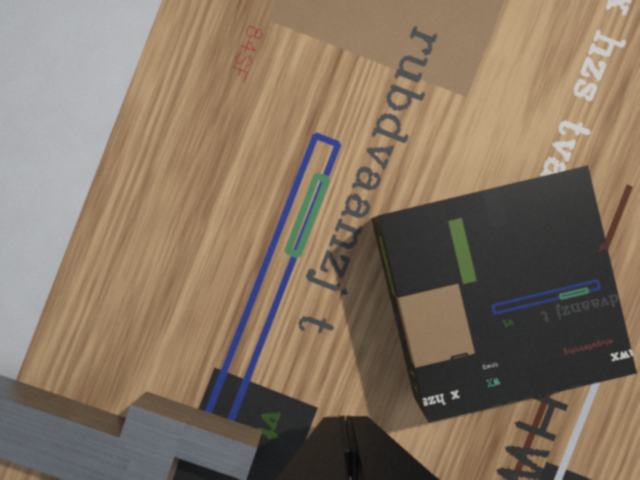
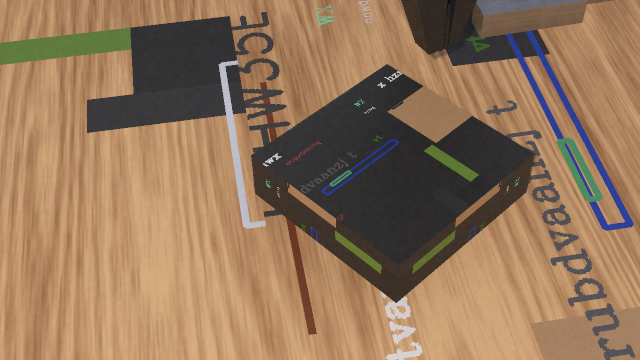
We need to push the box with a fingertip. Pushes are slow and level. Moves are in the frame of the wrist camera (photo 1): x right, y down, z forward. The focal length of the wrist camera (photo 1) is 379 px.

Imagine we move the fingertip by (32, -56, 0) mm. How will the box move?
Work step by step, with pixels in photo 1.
The push goes from (345, 428) to (436, 269).
In photo 1, it goes mostly up.
The center of mass is at (494, 290). Projected to the push's height, it's at (501, 292).
The push's line passes left of the center of mass.
Pushing up, left of the center of mass, turns it clockwise.
Answer: It slides, and turns clockwise by about 20° (seen from above).
